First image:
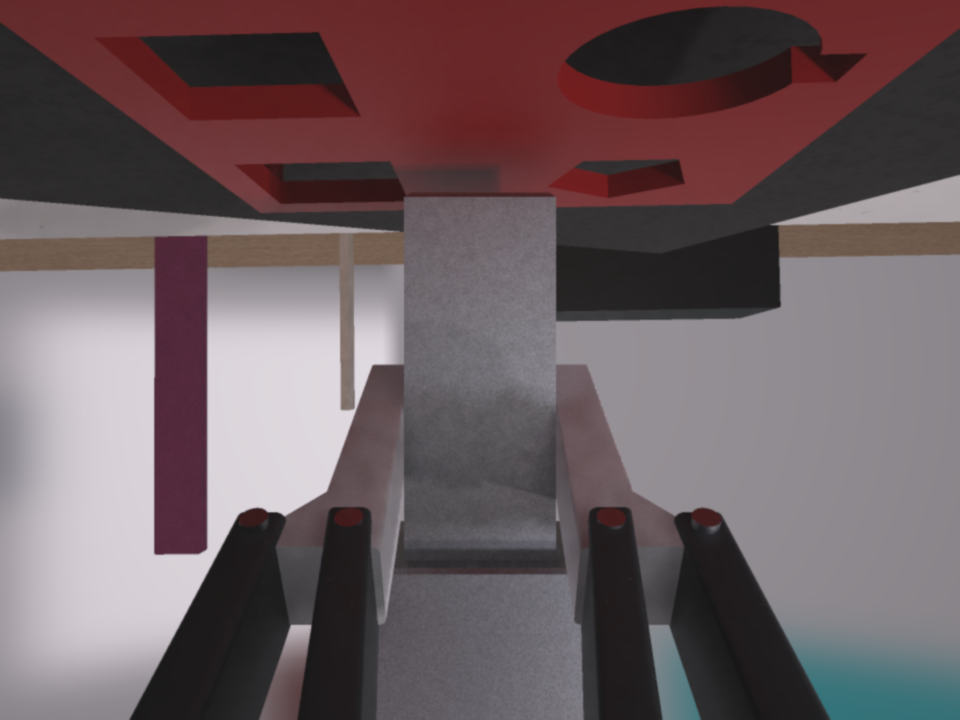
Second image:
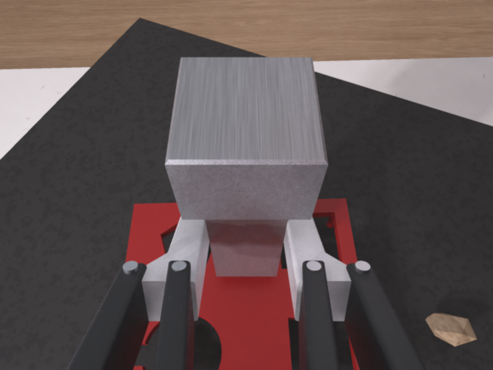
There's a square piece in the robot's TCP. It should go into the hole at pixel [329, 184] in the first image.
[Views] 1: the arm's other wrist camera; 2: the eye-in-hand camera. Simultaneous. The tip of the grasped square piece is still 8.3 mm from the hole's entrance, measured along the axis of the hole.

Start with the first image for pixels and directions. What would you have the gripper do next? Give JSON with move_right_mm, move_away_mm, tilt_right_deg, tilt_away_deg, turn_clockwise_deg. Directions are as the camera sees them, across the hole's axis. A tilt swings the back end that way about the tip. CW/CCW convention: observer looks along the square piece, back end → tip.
{"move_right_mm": -35.1, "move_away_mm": 12.8, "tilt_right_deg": 1, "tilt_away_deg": -2, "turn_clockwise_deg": -1}
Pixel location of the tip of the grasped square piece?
(479, 207)
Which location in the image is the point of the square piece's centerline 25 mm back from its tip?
(479, 316)
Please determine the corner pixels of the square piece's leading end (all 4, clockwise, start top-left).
(410, 192), (549, 192), (538, 219), (421, 219)
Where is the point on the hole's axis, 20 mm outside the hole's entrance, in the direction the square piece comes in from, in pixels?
(330, 266)
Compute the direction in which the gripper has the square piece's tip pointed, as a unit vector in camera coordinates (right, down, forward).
[0.00, -1.00, 0.00]
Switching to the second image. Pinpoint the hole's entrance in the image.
(309, 239)
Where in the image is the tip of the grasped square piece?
(246, 249)
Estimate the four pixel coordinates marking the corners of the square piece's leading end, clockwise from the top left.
(221, 225), (271, 225), (273, 275), (219, 275)
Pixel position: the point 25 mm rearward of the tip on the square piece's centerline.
(246, 229)
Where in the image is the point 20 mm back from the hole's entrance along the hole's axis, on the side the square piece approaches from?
(314, 224)
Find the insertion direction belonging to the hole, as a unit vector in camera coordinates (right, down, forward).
[0.01, 0.51, 0.86]
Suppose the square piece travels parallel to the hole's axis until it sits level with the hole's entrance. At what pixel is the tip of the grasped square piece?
(246, 254)
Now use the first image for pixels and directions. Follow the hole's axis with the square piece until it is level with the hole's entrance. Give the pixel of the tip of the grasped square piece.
(479, 171)
